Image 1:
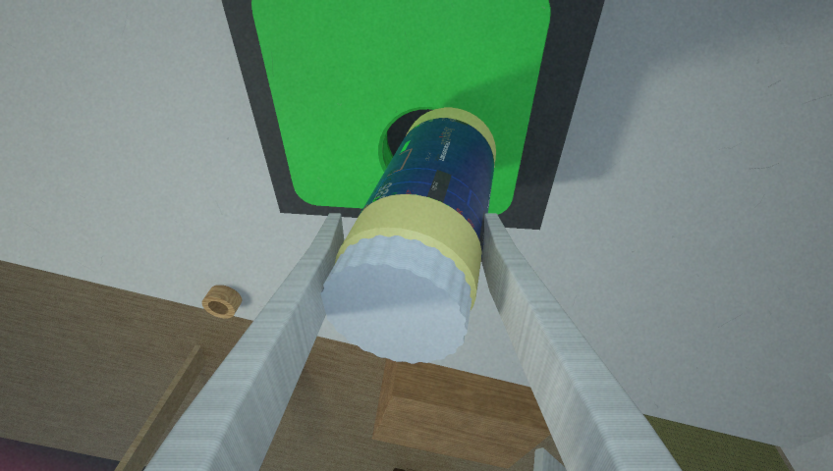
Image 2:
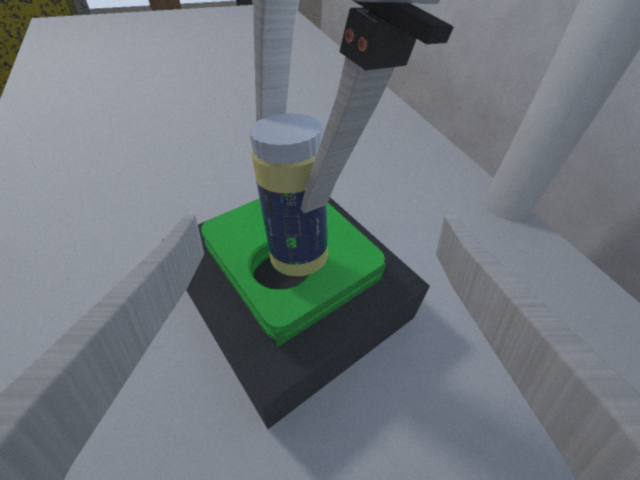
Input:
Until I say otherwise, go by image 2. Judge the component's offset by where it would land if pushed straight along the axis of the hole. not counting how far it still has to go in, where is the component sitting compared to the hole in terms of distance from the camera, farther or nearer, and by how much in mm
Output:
nearer, 5 mm
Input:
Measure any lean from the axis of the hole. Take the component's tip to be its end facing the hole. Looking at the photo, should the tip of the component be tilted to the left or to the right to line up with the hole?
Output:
To the left.
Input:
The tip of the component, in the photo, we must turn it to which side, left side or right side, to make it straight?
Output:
left
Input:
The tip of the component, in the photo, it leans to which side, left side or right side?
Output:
right
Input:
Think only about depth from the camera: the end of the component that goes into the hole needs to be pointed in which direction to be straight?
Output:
Away from the camera
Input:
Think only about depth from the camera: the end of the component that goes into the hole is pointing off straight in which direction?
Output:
Toward the camera
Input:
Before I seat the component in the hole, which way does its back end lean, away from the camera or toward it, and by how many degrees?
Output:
Away from the camera, by 6 degrees.
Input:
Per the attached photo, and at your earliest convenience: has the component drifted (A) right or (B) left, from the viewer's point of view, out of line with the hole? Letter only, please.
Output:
A
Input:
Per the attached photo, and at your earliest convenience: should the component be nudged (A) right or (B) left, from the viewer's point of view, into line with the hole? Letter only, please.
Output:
B
